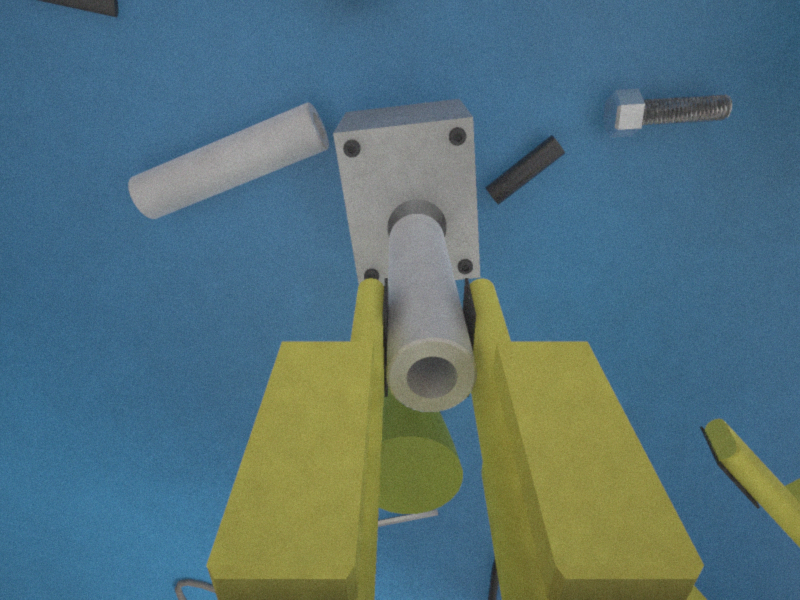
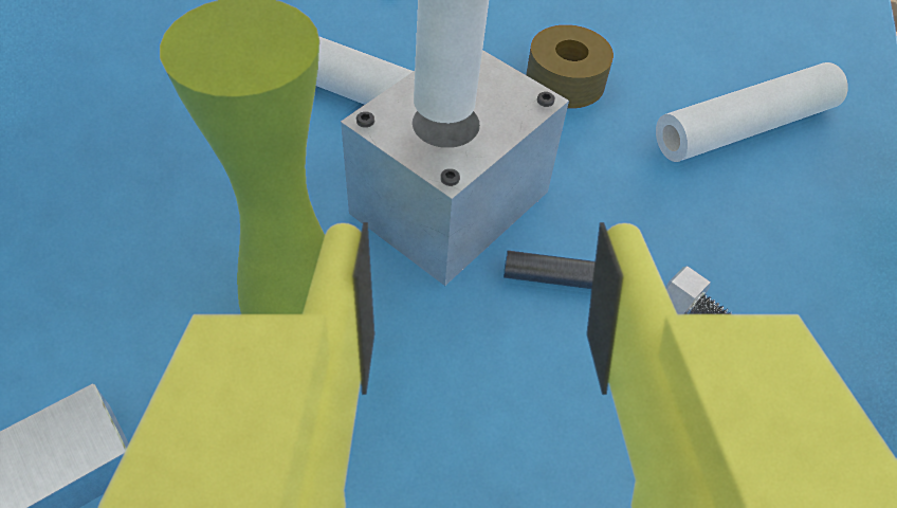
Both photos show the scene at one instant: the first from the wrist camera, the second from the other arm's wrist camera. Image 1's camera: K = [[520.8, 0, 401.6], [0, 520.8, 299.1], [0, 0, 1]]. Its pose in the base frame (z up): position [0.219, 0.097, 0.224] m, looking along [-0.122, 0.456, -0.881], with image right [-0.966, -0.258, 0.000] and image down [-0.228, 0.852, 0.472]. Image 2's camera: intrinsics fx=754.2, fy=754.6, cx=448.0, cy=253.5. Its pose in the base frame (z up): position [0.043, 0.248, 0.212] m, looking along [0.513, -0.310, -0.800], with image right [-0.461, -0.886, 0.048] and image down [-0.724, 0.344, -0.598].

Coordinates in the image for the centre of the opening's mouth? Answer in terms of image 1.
(417, 228)

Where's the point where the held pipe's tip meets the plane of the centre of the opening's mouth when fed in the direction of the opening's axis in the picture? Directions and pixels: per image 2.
(443, 124)

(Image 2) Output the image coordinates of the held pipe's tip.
(444, 101)

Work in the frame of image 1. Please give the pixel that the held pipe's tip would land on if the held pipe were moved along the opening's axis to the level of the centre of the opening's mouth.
(415, 230)

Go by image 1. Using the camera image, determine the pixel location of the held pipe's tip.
(416, 240)

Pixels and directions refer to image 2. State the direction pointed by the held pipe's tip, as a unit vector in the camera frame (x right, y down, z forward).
[-0.07, 0.60, 0.80]

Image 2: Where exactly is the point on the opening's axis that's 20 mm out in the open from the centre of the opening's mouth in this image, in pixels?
(449, 73)

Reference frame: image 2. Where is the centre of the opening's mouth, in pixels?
(446, 123)

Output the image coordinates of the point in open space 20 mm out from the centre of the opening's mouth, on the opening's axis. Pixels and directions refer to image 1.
(418, 249)
